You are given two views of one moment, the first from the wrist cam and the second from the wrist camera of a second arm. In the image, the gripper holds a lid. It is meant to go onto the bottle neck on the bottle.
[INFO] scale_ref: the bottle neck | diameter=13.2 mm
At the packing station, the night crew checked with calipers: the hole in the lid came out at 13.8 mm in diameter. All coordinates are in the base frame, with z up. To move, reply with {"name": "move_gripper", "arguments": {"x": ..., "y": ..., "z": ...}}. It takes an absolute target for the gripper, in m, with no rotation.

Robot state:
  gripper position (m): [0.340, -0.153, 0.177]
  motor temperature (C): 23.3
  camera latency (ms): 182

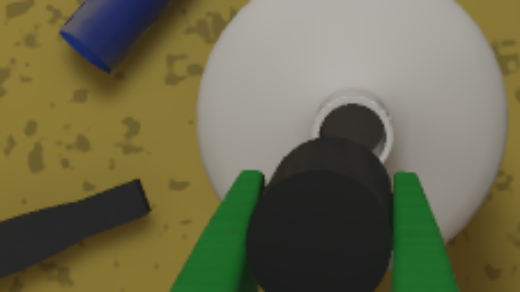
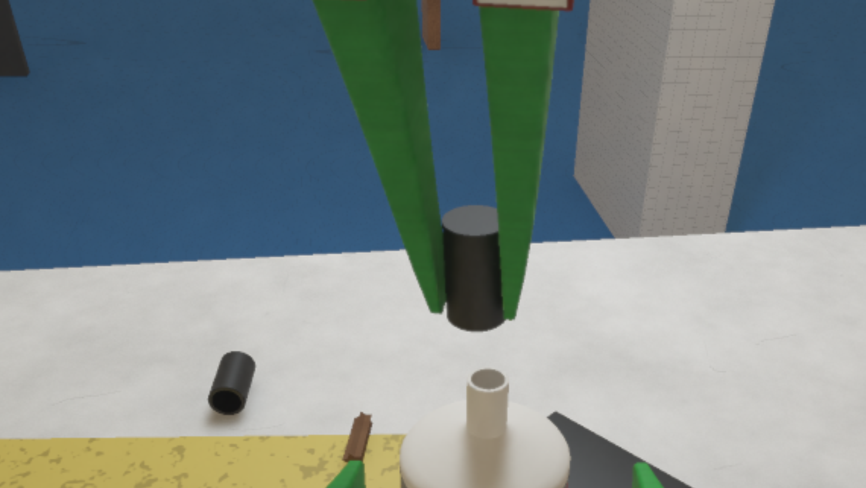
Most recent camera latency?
182 ms
